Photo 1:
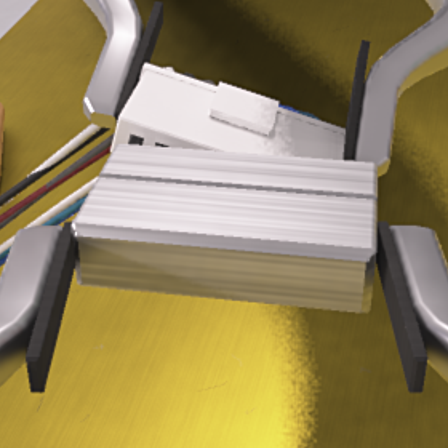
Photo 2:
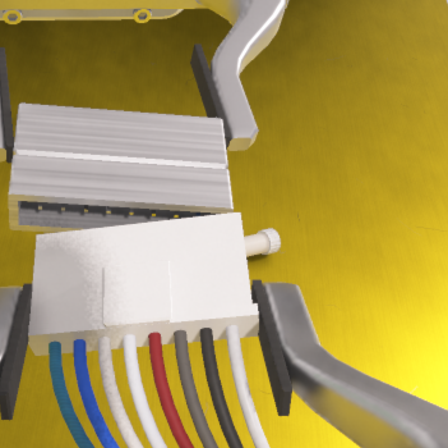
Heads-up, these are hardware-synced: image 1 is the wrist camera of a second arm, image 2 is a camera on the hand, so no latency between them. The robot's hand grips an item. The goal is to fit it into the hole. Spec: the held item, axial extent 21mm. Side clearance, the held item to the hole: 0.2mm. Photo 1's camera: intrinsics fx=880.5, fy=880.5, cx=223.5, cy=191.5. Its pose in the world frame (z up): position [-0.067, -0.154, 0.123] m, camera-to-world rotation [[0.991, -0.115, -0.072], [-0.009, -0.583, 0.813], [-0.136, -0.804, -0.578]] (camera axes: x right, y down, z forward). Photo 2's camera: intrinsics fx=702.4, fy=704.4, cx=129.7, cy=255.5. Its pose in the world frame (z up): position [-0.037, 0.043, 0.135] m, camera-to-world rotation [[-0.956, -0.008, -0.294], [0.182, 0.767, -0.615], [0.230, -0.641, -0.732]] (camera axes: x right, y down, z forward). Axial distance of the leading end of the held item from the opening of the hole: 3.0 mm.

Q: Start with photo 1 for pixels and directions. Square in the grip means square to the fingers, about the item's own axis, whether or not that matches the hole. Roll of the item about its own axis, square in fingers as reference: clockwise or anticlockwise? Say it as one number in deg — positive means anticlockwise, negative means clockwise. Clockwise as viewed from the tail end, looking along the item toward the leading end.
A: +8.3

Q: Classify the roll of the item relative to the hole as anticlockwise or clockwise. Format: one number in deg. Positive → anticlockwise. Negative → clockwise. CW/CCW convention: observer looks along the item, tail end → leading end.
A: +16.0

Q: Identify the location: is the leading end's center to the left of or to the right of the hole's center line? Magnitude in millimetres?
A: left, 3.4 mm

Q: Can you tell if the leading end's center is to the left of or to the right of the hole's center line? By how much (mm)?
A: left, 3.4 mm

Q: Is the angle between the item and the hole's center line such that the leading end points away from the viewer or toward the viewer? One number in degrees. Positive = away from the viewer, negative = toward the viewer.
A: 0.0
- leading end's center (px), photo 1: [223, 171]
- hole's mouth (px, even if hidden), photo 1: [243, 182]
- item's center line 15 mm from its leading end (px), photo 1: [237, 128]
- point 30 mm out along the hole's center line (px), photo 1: [265, 101]
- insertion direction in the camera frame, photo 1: [-0.15, 0.51, -0.85]
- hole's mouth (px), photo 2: [120, 219]
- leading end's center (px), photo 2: [139, 233]
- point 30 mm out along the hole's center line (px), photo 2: [120, 368]
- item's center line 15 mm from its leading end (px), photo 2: [141, 304]
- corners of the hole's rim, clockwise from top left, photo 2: [18, 200], [223, 213], [214, 236], [18, 224]
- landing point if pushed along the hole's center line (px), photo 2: [139, 220]
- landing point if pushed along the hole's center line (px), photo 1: [220, 180]
